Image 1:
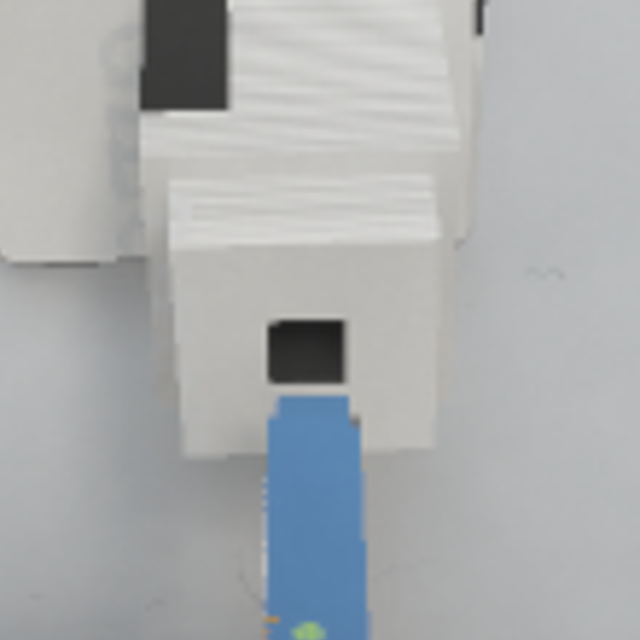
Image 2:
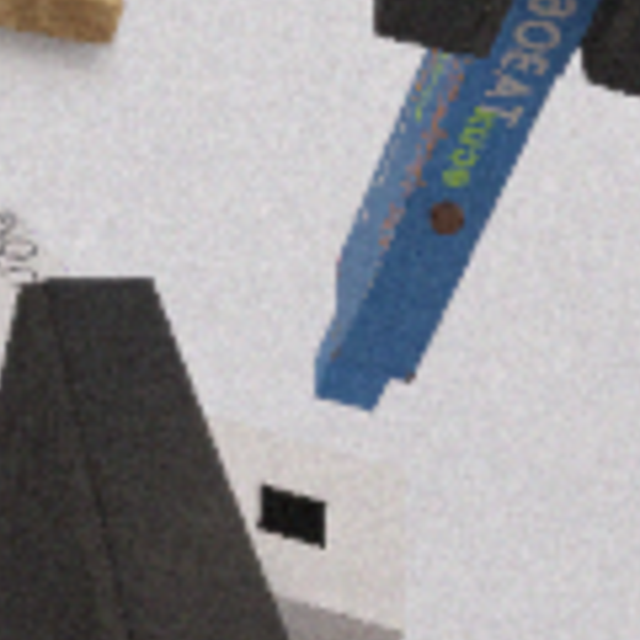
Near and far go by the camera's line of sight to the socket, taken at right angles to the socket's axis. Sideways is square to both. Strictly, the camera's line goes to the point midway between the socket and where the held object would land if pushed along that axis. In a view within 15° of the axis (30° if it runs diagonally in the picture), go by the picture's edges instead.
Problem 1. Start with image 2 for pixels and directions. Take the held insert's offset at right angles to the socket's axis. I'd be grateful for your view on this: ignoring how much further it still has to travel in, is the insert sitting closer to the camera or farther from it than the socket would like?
farther
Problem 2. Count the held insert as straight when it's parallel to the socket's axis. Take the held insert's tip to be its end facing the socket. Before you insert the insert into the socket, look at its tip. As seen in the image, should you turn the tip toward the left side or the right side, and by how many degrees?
The left side, 1.6 degrees
